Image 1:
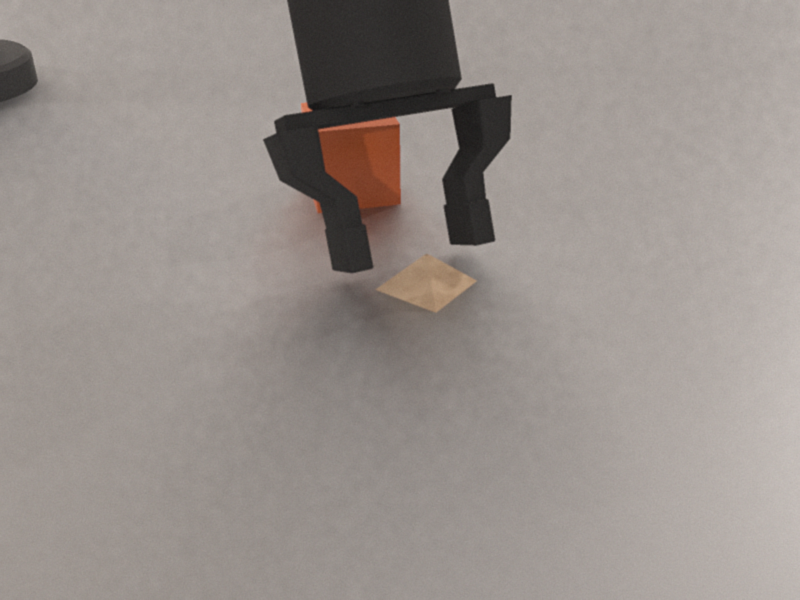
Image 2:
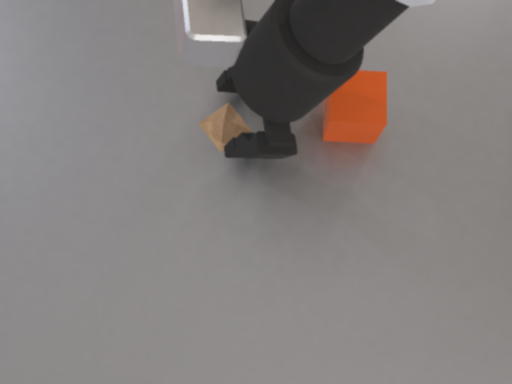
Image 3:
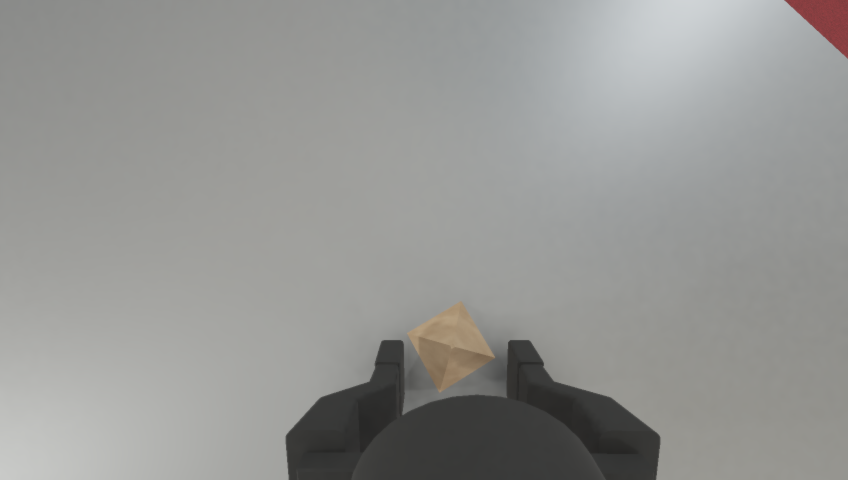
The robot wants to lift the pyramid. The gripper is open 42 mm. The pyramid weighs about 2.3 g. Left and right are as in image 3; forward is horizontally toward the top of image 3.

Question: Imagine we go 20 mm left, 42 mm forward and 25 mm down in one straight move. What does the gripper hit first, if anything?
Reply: The table
